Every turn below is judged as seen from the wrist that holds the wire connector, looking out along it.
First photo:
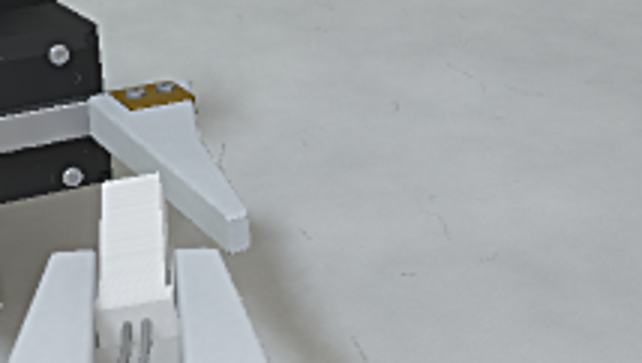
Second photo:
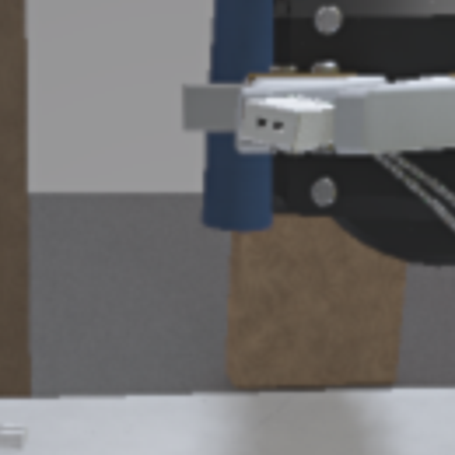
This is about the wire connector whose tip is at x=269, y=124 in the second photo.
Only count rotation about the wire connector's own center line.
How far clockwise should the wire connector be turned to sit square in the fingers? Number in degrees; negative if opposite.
10

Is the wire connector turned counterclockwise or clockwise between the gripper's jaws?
counterclockwise
